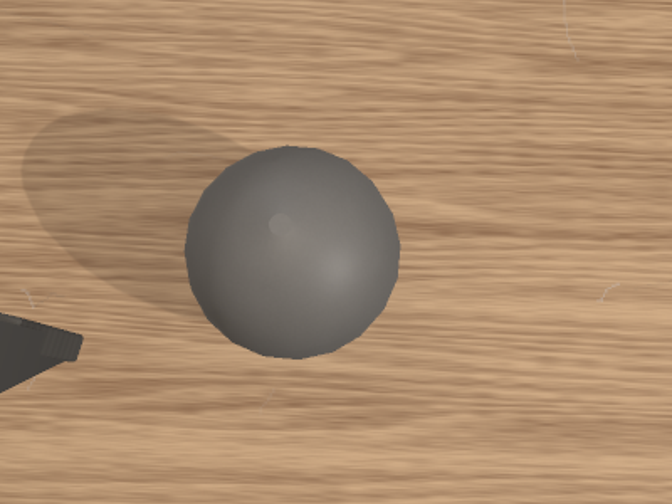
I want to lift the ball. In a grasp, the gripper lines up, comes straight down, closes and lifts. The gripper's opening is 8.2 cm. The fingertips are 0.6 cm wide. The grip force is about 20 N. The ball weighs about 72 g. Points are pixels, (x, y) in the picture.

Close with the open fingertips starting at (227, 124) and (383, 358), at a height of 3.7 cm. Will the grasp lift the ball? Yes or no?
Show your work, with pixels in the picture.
Way in: clear.
The fingers overlap it by 2.5 cm from their tips.
Width at the pads: 5.8 cm
Once gripped, the pads press on it about 10° from head-on.
Weight: about 72 g
Center of mass: (294, 253), 0.5 cm horizontally from the middle of where it's gripped
The pads can hold that.
Answer: Yes
